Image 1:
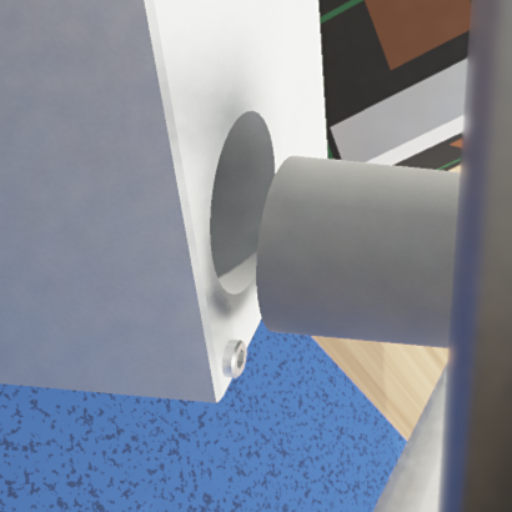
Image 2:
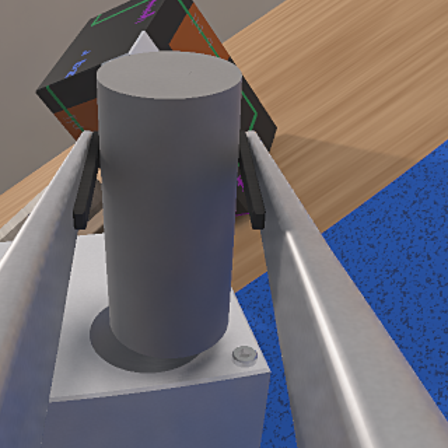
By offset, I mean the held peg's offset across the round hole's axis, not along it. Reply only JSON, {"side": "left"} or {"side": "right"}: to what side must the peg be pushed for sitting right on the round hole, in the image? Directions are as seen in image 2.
{"side": "left"}
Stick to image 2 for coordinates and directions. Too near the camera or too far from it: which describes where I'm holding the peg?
Too near the camera.
